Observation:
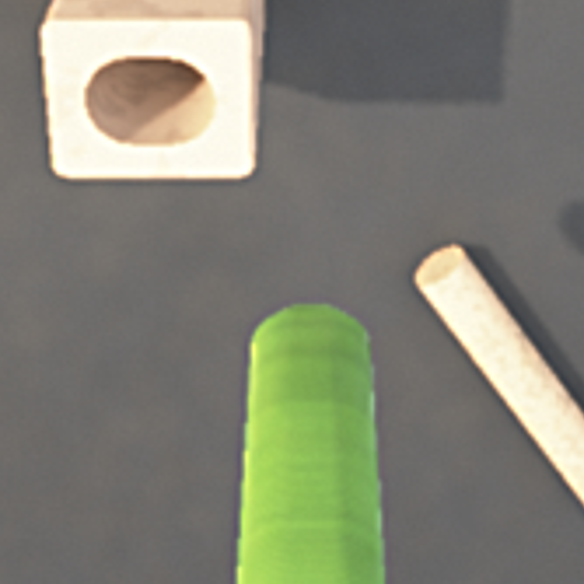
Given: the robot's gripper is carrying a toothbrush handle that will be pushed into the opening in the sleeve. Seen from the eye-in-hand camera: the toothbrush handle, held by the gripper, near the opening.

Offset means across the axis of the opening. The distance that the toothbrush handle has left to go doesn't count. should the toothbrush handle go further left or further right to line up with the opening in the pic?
further left
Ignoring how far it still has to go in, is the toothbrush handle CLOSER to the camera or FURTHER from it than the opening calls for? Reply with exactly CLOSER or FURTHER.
FURTHER
